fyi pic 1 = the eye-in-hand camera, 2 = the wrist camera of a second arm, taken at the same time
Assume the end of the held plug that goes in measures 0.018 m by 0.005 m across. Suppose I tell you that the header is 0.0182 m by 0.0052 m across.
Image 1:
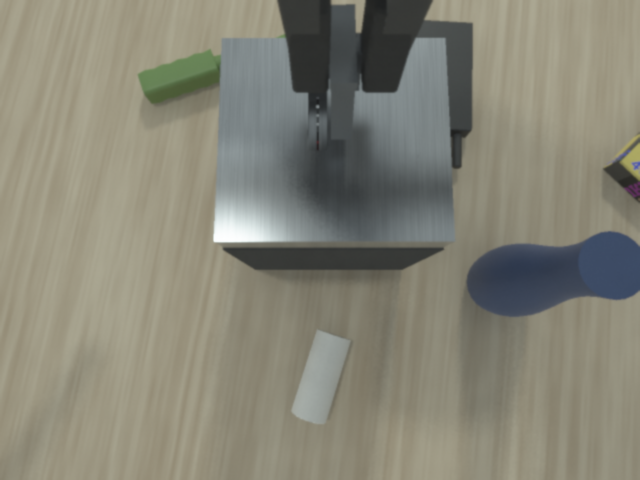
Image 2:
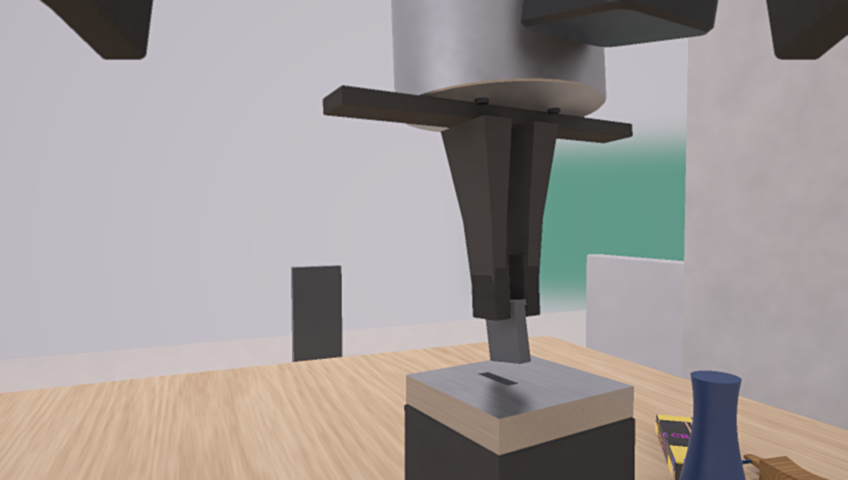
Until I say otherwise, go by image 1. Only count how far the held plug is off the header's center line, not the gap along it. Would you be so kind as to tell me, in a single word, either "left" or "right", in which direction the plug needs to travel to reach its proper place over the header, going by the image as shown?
left
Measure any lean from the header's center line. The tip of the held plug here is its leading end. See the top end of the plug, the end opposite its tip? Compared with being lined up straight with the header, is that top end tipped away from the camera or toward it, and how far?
Away from the camera, 8.6 degrees.
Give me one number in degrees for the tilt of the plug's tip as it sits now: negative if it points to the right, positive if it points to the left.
-2.0°
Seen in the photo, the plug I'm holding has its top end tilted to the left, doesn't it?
Yes
